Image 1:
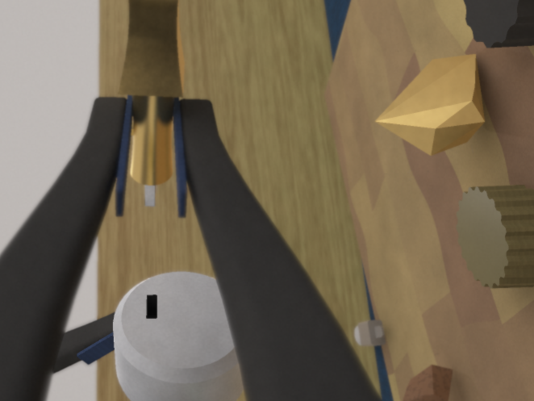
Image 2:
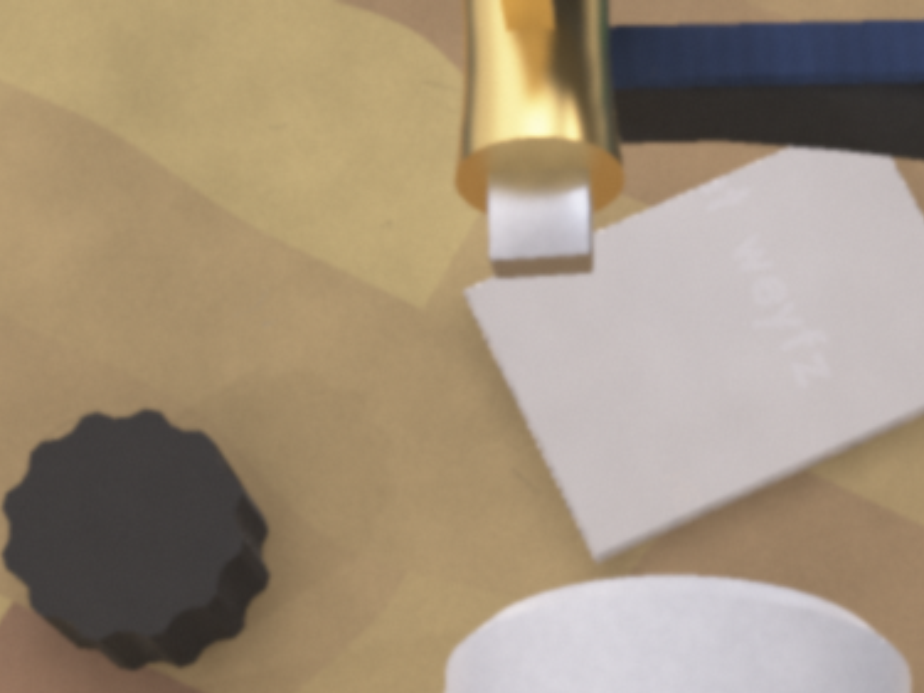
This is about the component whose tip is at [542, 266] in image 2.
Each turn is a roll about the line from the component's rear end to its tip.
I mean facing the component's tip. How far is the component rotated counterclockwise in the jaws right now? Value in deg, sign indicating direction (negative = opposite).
+3
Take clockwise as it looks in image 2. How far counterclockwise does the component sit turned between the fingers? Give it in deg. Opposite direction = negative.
+3
